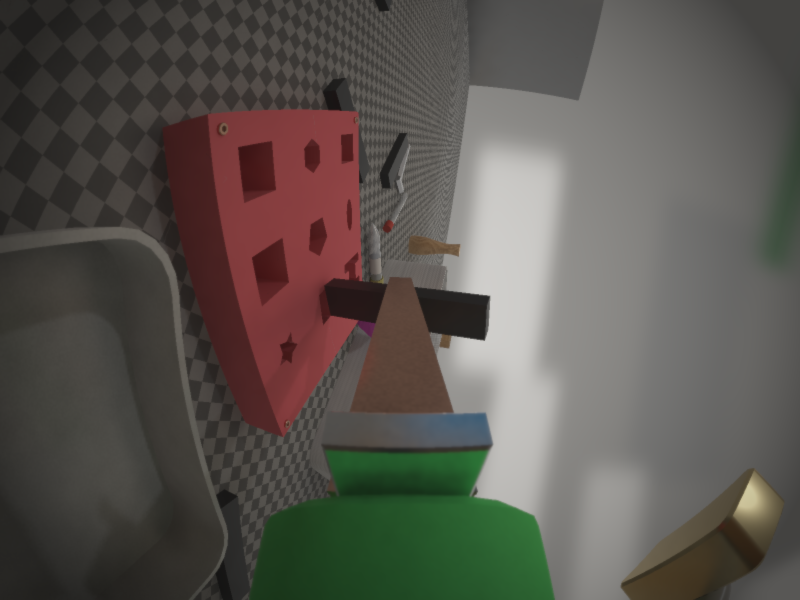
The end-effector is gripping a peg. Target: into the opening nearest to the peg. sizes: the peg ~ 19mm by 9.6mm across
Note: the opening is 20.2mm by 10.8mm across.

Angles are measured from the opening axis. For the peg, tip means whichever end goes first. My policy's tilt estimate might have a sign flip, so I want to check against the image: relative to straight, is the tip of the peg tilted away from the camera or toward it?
The tip is tilted away from the camera.
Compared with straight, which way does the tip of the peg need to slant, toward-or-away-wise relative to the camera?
Toward the camera
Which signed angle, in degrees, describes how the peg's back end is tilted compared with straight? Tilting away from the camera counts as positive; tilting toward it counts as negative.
-11°
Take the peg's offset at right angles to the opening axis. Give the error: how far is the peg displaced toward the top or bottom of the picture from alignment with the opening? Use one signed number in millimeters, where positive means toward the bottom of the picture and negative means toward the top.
-5.7 mm
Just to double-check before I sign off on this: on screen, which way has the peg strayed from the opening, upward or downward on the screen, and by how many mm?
Upward, 5.7 mm
